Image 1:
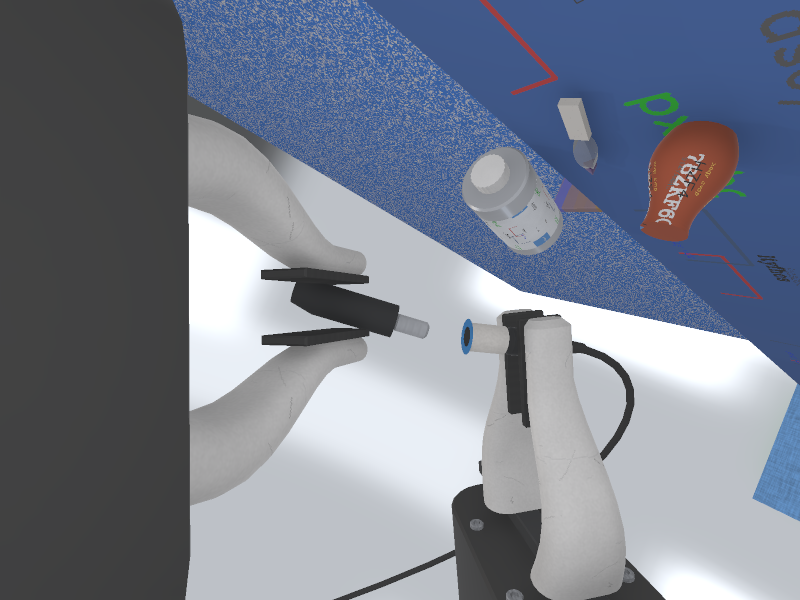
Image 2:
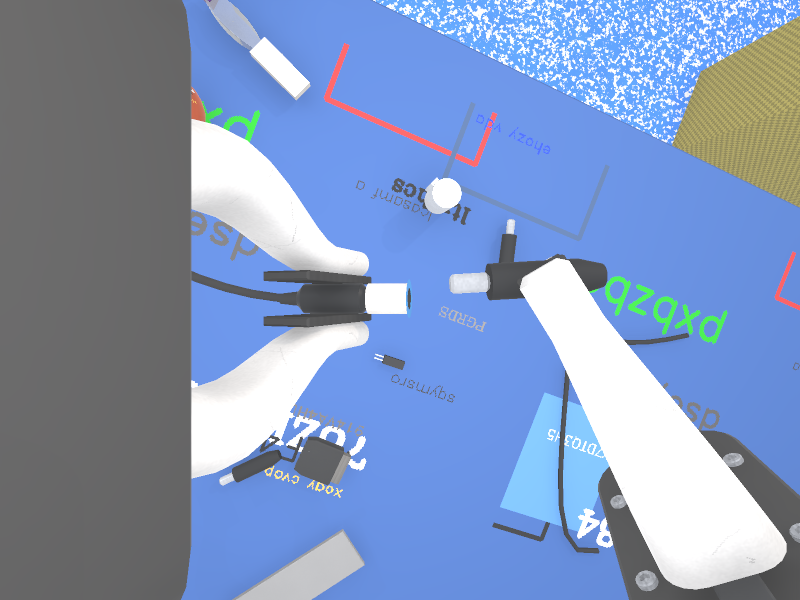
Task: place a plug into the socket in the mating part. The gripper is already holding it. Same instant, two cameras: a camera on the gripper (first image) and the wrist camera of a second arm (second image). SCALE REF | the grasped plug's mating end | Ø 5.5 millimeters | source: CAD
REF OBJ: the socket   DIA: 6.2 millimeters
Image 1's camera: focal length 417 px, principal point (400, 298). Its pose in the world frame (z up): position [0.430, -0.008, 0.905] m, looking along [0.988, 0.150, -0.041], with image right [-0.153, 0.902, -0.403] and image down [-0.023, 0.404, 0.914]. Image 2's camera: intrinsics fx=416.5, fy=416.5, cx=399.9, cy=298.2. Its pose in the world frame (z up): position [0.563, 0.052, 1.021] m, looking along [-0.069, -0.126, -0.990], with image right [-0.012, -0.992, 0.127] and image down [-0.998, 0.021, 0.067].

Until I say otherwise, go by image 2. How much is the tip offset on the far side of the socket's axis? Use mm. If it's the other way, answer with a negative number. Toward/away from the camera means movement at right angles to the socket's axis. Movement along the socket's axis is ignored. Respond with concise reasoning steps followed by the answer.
Image 2: tip at (450, 284), socket at (409, 298)
Image 1: tip at (427, 331), socket at (466, 336)
Let g be the gap along the axis, d the offset away from image 2's camera, and s the offset downward in image 2
s ≈ -4.1 mm
In image 2 it looks 11.6 mm out along the axis: 0.99 g + 0.16 d = 11.6
In image 1 it looks -0.4 mm across the axis (down is positive): -0.99 d + 0.13 s = -0.4
Solving: g = 11.7 mm, d = -0.1 mm
=> -0.1
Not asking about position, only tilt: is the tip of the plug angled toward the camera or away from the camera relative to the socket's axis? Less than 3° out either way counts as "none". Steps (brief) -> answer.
If it were straight, the plug would be seen about 87° from end-on
It's seen about 97° from end-on
Its back end leans 97 - 87 = 10° away from the camera, so its tip points toward the camera
=> toward
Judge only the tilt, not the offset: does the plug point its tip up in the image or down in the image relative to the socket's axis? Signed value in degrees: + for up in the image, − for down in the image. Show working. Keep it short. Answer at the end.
Tip at (450, 284)
30 mm back along its center line: (555, 278)
If it were straight, that would be at (561, 283)
The difference has a component of 6.0 px up in the image
At about 3.61 px/mm, that's 6.0 / 3.61 = 1.7 mm
Its back end leans asin(1.7 / 30) = 3° that way, so its tip points down in the image
=> -3
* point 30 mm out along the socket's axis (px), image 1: (371, 326)
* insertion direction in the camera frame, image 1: [0.98, 0.11, 0.16]
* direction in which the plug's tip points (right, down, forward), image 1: [0.95, 0.29, 0.11]
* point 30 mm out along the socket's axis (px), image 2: (516, 298)
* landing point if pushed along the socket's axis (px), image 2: (409, 284)
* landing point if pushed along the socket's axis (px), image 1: (463, 334)
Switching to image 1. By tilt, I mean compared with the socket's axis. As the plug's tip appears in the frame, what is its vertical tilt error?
Tip tilted down
